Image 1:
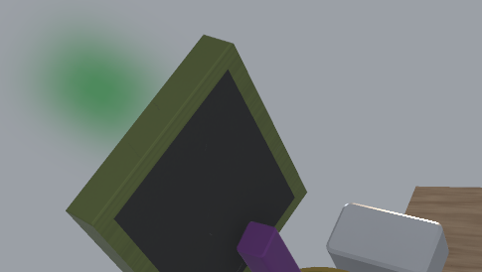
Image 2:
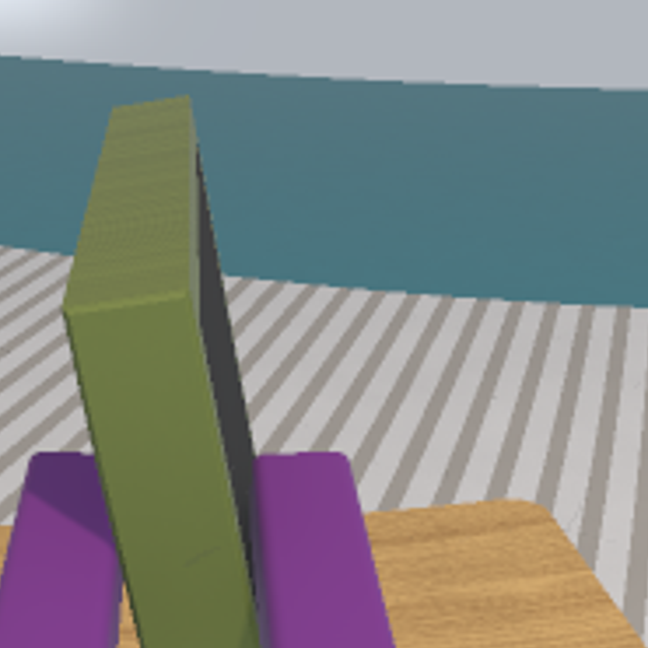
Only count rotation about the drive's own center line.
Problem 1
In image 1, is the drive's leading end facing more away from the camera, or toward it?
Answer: Toward

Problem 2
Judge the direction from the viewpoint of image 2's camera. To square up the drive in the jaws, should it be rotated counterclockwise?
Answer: No

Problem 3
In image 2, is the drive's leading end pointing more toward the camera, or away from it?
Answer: Away

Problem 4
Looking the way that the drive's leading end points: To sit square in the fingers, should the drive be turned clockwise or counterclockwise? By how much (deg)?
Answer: 10° clockwise
